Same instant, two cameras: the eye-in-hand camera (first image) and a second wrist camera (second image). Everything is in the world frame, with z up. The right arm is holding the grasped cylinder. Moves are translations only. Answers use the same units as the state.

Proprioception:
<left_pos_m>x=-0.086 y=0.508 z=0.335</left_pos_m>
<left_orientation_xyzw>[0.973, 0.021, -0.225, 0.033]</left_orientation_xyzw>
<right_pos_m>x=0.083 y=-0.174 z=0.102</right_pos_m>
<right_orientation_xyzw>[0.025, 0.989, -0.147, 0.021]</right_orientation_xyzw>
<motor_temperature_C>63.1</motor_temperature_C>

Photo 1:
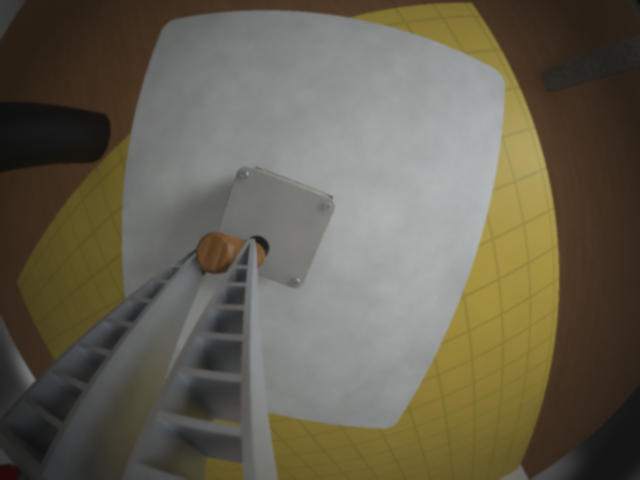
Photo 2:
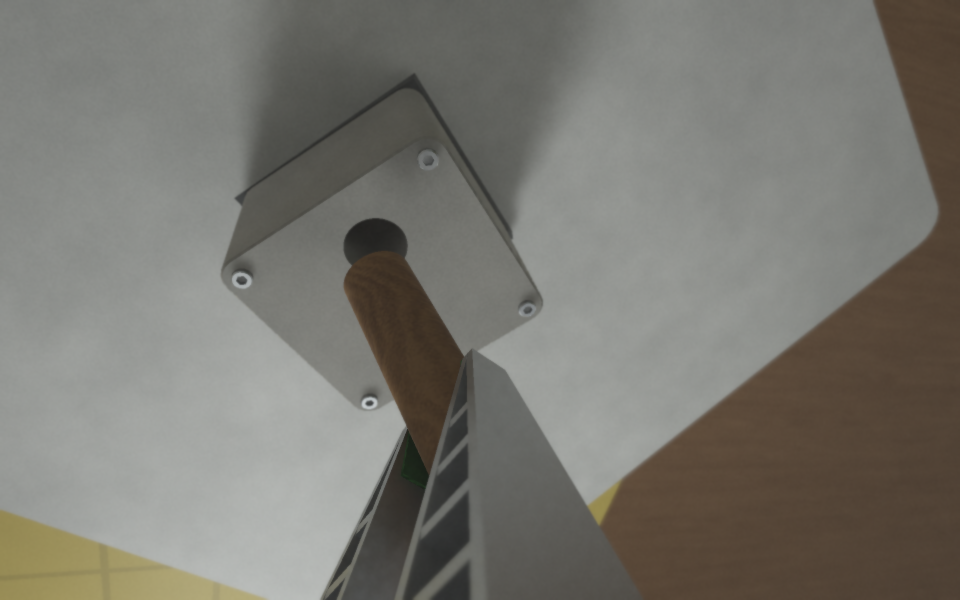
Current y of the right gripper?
-0.174

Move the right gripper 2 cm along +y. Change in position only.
x=0.000 y=0.020 z=0.000

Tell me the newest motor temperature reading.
63.1 C
